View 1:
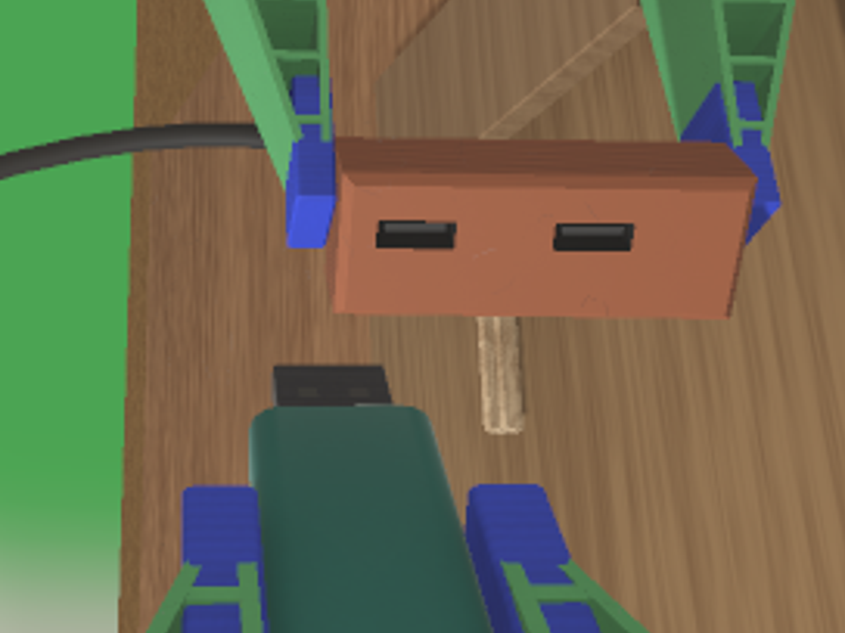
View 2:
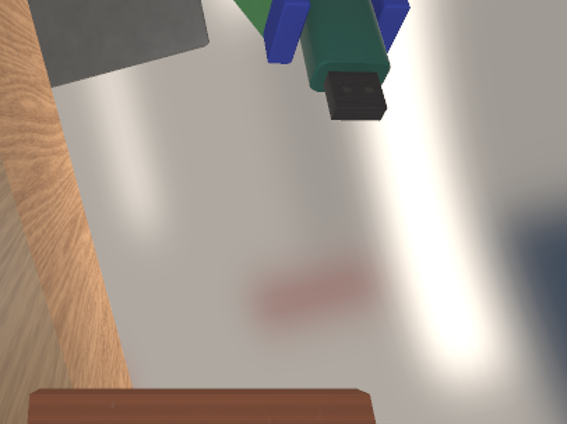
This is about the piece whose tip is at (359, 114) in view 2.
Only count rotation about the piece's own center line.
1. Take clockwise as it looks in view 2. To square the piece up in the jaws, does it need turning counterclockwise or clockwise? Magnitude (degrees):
0°

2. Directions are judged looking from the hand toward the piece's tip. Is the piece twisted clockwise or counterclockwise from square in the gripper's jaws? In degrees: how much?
0°
